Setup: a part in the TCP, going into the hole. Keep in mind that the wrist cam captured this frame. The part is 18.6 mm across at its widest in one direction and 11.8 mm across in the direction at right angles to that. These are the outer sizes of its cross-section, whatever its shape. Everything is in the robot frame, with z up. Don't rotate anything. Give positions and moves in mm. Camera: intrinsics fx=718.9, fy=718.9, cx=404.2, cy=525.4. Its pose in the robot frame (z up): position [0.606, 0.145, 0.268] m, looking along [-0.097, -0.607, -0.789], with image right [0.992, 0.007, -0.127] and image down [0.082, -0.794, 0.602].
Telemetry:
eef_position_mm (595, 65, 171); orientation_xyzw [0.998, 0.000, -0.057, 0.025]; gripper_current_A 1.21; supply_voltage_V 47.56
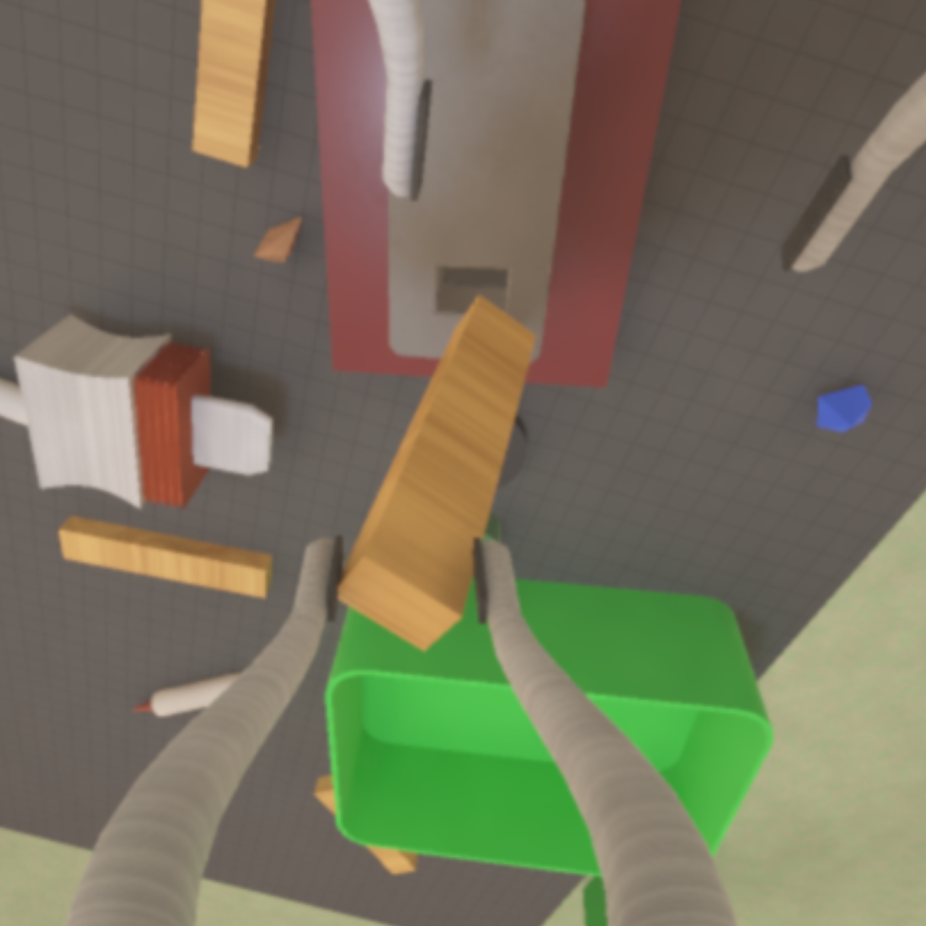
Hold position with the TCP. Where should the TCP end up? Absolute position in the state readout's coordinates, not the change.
(595, 65, 171)
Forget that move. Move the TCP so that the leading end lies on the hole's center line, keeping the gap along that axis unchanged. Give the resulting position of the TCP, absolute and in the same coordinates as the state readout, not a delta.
(587, 69, 171)
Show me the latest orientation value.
[0.998, 0.000, -0.057, 0.025]
